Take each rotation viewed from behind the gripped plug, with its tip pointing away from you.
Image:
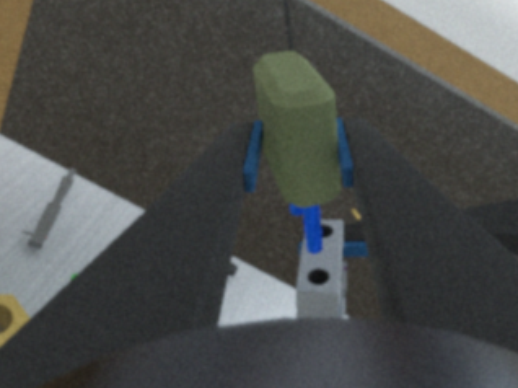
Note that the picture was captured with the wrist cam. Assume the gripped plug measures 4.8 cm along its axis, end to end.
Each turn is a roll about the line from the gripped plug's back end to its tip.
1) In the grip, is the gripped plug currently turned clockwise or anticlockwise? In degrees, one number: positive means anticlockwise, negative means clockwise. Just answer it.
+13.5
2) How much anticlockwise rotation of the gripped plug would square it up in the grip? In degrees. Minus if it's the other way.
-13.5
